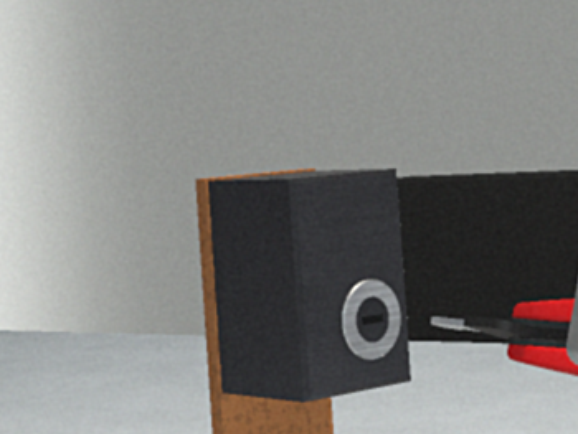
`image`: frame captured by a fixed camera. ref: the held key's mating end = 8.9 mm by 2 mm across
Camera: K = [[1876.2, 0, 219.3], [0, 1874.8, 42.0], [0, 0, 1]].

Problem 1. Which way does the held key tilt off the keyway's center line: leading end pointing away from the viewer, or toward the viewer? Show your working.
If it were straight, the held key would be seen about 45° from end-on
It's seen about 38° from end-on
Its back end leans 45 - 38 = 7° toward the viewer, so its leading end points away from the viewer
Final answer: Away
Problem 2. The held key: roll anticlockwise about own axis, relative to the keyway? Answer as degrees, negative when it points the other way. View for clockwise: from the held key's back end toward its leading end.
-20
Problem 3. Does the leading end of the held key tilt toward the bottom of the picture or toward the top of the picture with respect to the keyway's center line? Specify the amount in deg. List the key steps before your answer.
Leading end at (436, 322)
30 mm back along its center line: (496, 328)
If it were straight, that would be at (505, 326)
The difference has a component of 3.0 px toward the bottom of the picture
At about 3.28 px/mm, that's 3.0 / 3.28 = 0.9 mm
Its back end leans asin(0.9 / 30) = 2° that way, so its leading end points toward the top of the picture
Final answer: Up, 2°
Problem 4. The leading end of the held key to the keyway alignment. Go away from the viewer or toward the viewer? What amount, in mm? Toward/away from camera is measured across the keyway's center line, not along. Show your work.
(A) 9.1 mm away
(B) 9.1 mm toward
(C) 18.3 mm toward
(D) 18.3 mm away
Leading end at (436, 322), keyway at (372, 319)
Gap along the axis ≈ 20.1 mm
Pushed straight in, it lands at (392, 319)
Its miss has a component of 20.1 px away from the viewer
Scale that way ≈ 2.21 px/mm
Offset = 20.1 / 2.21 = 9.1 mm
Final answer: B
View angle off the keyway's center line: 43°
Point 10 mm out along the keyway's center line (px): (394, 320)
